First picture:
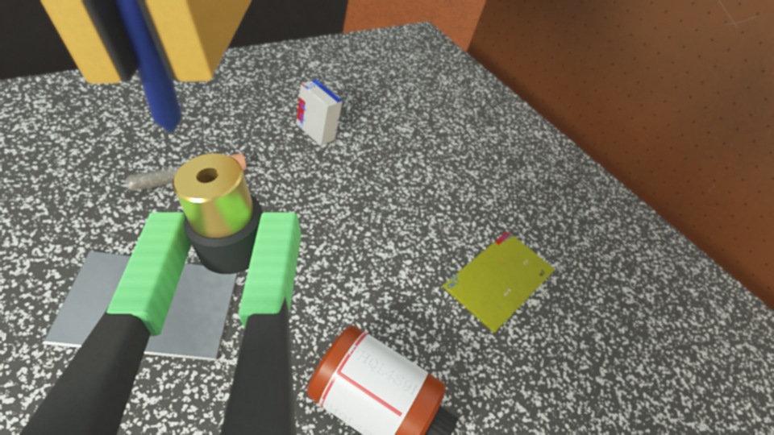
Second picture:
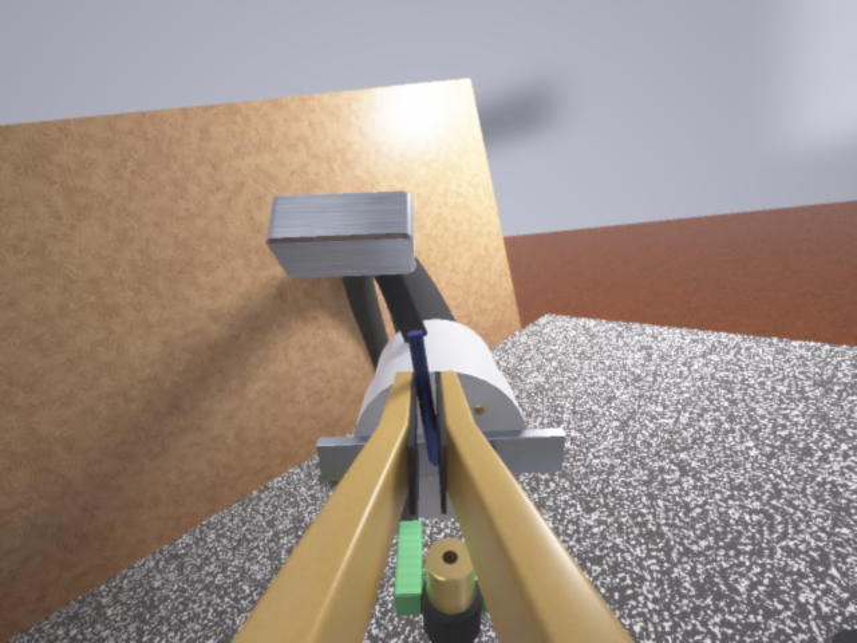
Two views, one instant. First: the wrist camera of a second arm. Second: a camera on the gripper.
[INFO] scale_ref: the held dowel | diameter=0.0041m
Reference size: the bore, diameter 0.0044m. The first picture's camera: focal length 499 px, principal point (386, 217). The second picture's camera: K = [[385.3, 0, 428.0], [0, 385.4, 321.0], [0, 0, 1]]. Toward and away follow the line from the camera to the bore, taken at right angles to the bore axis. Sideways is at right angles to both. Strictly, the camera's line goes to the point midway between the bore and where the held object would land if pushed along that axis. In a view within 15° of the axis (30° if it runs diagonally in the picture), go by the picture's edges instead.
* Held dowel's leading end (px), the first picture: (171, 129)
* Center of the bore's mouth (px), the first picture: (207, 175)
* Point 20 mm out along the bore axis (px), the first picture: (175, 91)
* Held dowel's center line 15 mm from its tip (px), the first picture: (145, 40)
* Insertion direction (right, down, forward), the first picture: [0.00, 0.65, 0.76]
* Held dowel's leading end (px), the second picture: (436, 465)
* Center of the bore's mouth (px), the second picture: (450, 557)
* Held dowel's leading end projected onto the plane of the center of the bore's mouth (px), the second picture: (438, 525)
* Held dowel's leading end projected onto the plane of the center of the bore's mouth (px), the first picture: (208, 217)
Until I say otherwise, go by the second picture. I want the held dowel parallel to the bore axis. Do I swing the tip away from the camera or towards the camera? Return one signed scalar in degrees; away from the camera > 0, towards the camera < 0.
0
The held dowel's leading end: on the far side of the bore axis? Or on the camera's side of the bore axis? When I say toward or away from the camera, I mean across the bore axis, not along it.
Far side
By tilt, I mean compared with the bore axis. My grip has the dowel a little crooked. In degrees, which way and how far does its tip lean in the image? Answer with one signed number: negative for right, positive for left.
-6°
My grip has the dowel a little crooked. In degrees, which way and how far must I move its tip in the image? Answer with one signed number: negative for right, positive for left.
6°
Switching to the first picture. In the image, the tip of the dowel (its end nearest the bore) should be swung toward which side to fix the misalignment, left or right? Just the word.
right
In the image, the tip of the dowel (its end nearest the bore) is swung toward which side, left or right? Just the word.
left
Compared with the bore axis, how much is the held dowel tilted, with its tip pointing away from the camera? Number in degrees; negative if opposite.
3
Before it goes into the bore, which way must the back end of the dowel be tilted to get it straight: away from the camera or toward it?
The back end must be tilted 3° away from the camera.
